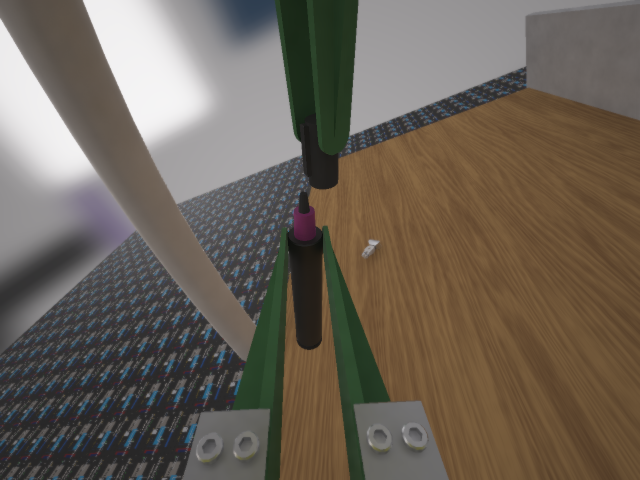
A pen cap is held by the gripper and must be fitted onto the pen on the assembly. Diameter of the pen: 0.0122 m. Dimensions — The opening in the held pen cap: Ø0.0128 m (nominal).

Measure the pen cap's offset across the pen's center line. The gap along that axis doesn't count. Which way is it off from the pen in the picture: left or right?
Right

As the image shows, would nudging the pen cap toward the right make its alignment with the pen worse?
Yes

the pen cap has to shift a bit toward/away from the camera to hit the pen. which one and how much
toward, 8.6 mm

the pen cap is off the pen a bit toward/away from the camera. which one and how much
away, 8.6 mm
